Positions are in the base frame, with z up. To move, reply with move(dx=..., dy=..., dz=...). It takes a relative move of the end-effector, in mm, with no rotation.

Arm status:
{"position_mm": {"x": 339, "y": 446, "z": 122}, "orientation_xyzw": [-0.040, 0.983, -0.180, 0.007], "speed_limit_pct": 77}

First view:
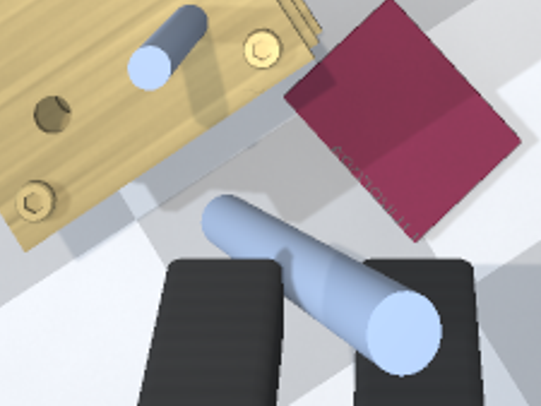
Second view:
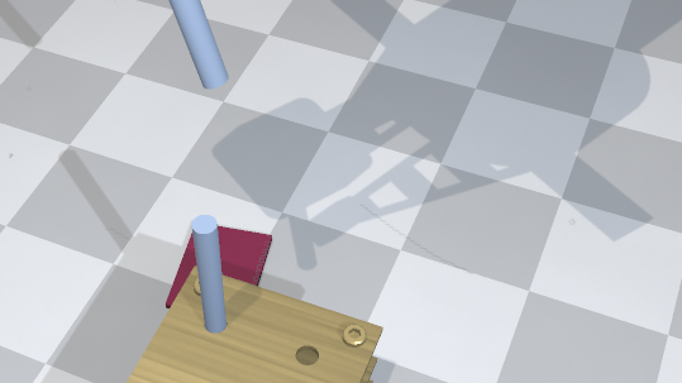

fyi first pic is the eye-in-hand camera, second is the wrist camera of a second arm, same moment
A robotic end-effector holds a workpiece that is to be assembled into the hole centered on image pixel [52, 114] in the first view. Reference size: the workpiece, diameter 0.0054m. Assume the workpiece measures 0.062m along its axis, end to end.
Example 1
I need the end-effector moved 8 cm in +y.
move(dx=0, dy=80, dz=0)
